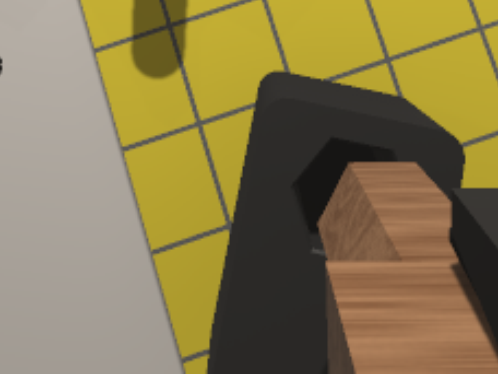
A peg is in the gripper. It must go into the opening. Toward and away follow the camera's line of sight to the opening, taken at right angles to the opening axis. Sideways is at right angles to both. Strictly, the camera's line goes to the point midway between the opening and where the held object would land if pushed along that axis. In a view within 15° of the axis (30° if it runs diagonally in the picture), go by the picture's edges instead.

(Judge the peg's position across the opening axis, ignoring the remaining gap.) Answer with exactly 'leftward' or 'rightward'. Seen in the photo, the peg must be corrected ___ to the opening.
leftward
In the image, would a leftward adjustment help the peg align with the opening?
Yes
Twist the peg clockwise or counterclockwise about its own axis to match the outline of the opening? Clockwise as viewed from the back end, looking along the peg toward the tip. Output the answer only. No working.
Clockwise
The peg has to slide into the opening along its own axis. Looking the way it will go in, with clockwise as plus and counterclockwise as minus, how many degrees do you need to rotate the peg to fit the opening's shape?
+12°
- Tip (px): (384, 223)
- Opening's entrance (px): (352, 200)
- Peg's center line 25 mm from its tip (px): (408, 266)
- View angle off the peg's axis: 19 degrees
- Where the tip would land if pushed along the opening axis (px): (369, 196)
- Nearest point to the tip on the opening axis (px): (365, 227)
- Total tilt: 0 degrees
